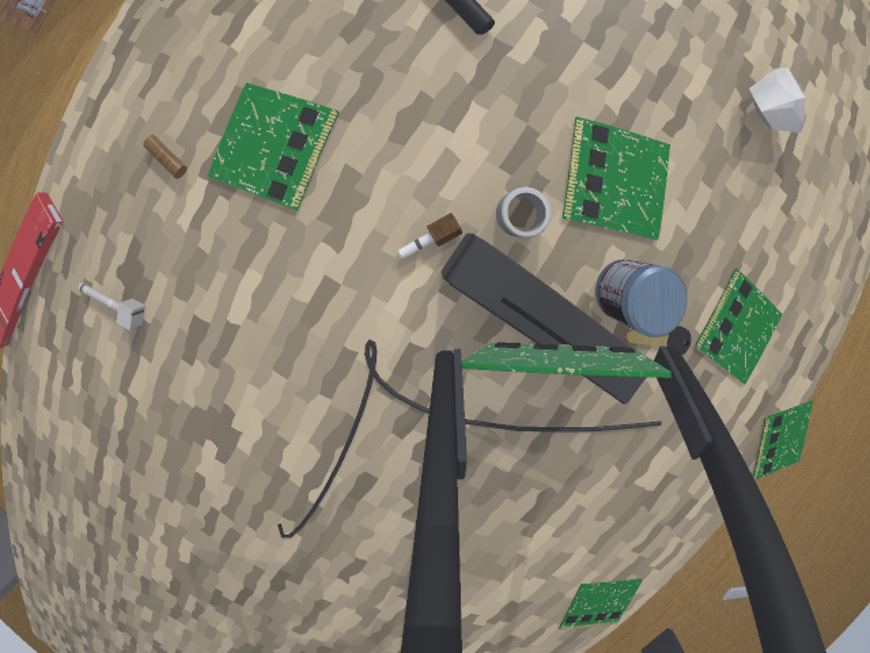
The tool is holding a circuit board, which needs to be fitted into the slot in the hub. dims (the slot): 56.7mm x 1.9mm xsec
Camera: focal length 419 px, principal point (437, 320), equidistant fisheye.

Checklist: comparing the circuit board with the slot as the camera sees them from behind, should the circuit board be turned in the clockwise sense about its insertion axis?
Yes
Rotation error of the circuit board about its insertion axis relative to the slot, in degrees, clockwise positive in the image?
-34
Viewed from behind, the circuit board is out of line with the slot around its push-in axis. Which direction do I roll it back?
Clockwise
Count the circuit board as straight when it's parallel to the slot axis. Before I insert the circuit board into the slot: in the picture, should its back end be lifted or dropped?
Dropped
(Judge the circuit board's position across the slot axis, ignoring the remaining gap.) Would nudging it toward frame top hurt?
No
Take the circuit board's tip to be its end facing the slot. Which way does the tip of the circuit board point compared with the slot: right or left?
Right
